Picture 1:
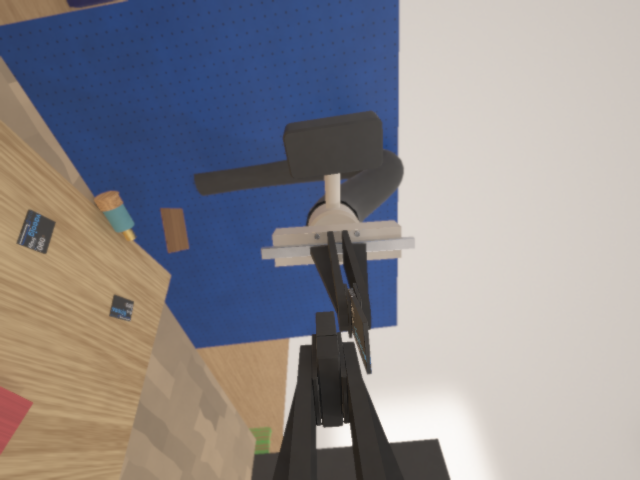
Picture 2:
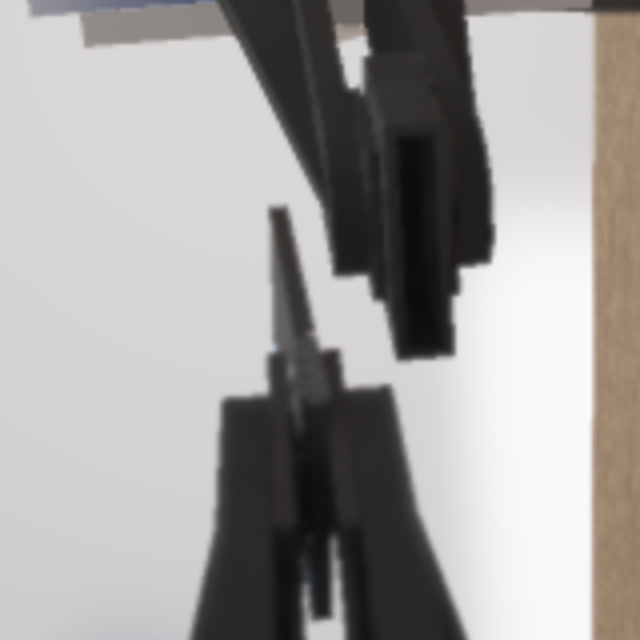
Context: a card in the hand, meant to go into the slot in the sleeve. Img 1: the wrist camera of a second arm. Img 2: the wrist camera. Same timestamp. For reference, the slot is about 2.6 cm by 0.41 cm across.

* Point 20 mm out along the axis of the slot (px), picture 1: x=325, y=314
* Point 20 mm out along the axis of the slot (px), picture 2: x=451, y=344
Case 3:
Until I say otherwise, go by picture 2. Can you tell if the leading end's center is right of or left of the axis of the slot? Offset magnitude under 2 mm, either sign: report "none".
Left
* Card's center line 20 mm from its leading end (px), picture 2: x=303, y=421
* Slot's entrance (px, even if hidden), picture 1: x=327, y=343
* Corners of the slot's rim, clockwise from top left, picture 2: x=396, y=137, x=434, y=133, x=443, y=347, x=407, y=350
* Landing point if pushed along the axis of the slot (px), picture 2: x=280, y=295
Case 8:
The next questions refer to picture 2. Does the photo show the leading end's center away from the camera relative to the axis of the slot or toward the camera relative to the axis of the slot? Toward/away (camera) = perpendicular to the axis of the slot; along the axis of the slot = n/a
Away
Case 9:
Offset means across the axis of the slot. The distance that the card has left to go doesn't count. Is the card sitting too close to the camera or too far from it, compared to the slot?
Too far
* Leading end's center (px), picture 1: x=367, y=349
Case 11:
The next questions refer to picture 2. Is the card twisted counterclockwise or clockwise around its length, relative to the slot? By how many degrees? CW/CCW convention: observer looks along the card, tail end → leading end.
2 deg clockwise
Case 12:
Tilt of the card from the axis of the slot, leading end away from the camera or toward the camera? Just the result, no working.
Toward
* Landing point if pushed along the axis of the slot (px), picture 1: x=368, y=351
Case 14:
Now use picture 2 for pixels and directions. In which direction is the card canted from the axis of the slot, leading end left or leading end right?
Left
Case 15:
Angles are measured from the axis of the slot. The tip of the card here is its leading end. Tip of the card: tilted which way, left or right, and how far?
4° to the left
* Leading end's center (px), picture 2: x=280, y=300
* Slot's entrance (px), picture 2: x=420, y=244
